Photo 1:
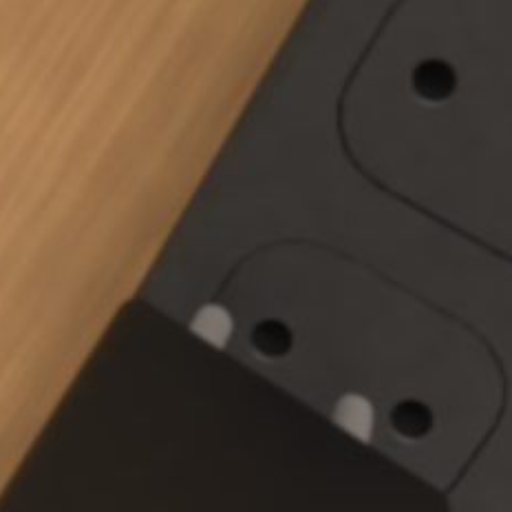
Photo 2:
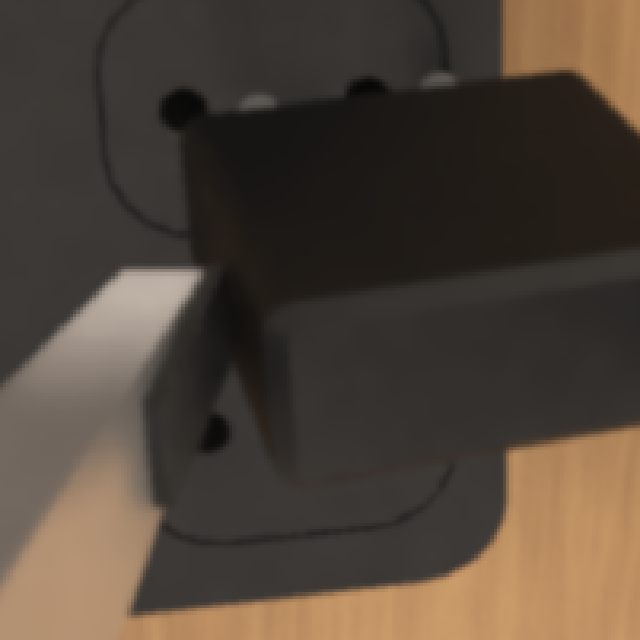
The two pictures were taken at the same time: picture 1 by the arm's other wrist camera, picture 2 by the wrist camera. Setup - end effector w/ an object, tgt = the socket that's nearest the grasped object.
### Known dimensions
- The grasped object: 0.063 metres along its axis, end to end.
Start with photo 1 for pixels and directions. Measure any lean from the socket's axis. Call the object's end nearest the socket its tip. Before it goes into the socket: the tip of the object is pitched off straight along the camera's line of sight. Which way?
Away from the lens
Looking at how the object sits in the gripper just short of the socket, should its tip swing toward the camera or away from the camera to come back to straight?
Its tip should swing 3° toward the camera.
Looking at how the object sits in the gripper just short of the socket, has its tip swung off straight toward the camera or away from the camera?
Its tip has swung 3° away from the camera.
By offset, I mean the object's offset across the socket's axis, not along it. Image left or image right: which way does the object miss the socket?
Image left
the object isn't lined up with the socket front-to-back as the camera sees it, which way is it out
forward, toward the camera
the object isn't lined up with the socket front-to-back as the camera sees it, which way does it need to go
back, away from the camera
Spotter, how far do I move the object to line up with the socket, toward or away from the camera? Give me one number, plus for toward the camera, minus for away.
-2.5 mm
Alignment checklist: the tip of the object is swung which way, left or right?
right
